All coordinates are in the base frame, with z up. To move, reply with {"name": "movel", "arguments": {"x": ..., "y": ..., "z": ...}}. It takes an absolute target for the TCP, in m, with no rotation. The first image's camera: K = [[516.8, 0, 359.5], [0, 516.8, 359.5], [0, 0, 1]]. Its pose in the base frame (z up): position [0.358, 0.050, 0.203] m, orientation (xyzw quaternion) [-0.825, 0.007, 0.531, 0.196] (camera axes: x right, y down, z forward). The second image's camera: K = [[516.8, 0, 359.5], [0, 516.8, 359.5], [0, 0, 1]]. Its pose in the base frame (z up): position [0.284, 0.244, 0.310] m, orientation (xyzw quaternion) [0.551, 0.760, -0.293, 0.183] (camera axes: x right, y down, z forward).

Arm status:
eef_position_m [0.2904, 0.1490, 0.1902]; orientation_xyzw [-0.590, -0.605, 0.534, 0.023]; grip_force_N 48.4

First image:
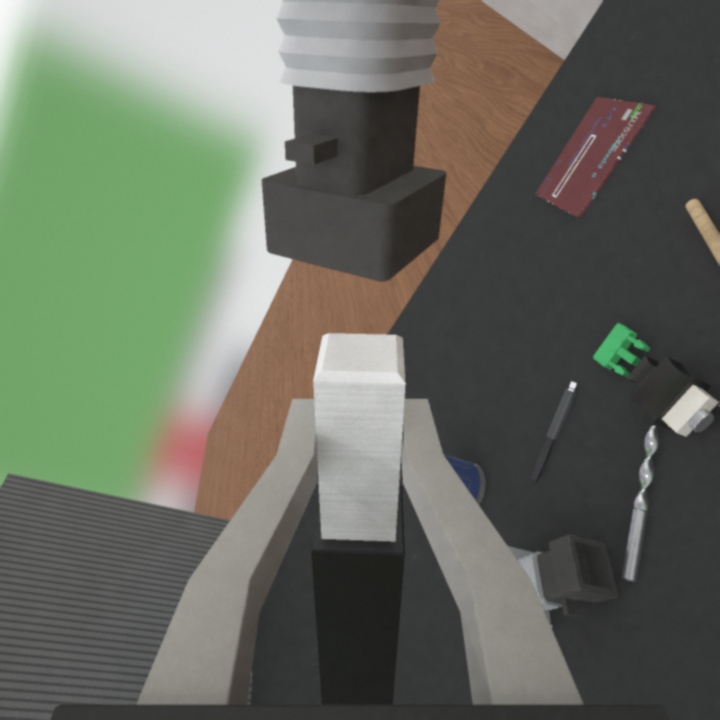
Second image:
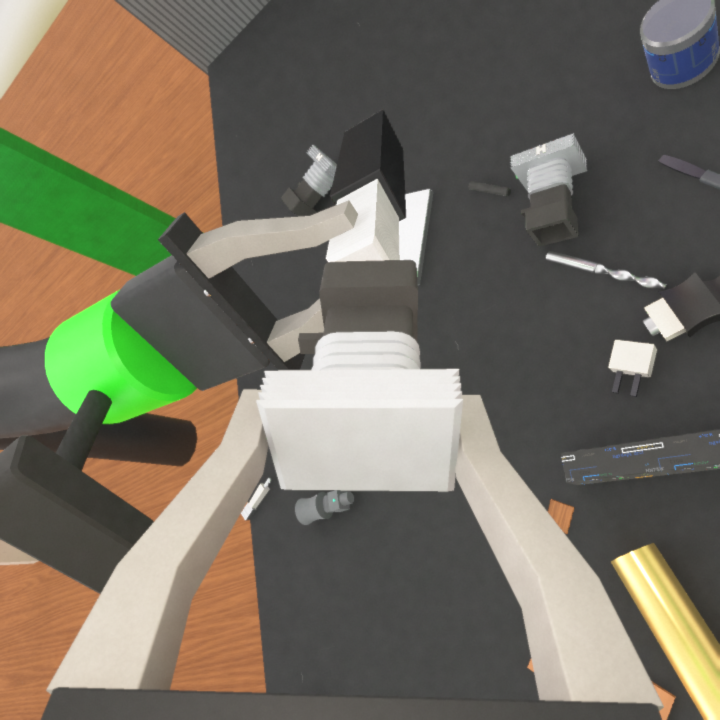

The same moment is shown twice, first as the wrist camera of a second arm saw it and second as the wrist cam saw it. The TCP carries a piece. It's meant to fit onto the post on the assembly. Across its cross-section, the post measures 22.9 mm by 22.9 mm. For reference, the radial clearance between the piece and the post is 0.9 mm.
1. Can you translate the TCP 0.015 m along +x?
{"name": "movel", "arguments": {"x": 0.3054, "y": 0.1490, "z": 0.1902}}
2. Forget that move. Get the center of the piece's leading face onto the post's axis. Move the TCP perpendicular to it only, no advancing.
{"name": "movel", "arguments": {"x": 0.2947, "y": 0.1446, "z": 0.1898}}
